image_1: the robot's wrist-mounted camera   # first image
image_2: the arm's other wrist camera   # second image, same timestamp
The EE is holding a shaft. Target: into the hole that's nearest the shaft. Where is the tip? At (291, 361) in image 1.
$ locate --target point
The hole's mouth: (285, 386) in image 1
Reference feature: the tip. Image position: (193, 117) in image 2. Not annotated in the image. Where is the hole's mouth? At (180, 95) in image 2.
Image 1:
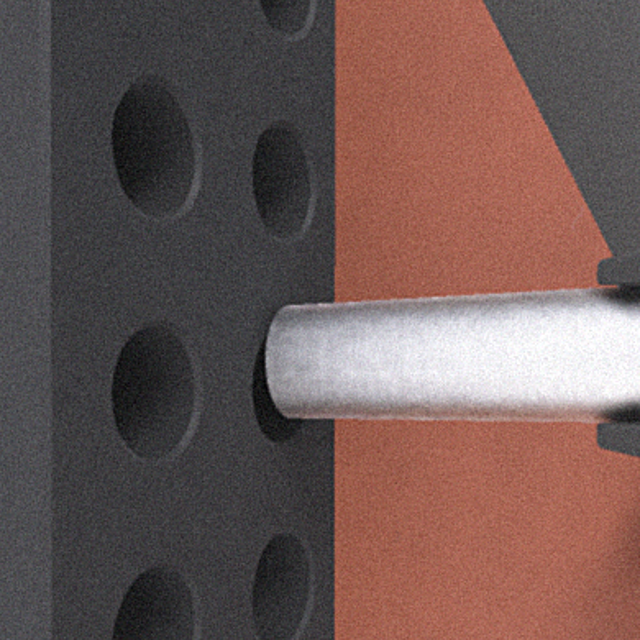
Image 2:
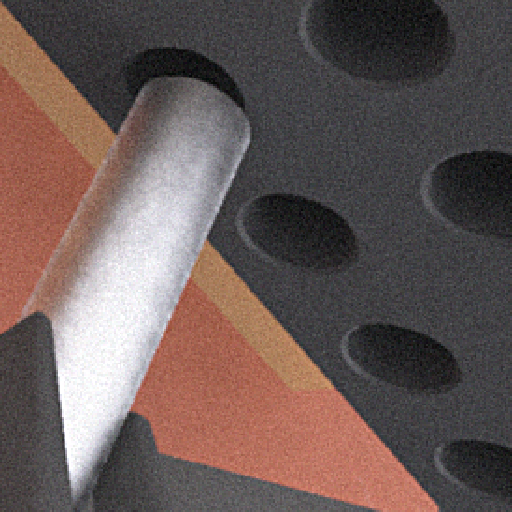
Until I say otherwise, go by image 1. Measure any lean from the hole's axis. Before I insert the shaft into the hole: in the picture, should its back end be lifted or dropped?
Dropped
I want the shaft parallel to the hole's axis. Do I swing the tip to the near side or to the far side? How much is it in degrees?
5° to the far side
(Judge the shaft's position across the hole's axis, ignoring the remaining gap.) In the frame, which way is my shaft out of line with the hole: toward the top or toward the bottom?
top
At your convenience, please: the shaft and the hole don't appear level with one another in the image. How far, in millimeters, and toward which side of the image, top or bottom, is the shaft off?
Toward the top, 4 mm
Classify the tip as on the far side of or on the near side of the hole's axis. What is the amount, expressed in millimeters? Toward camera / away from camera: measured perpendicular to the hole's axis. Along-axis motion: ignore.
0 mm
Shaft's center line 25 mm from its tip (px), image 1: (436, 358)
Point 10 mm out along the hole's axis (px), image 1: (338, 387)
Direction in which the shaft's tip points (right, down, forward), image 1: [-0.82, 0.02, 0.58]
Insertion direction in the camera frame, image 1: [-0.76, 0.00, 0.65]
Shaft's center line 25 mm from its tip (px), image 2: (135, 236)
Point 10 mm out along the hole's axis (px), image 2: (161, 137)
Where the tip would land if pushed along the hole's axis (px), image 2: (195, 113)
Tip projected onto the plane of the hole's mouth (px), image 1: (285, 361)
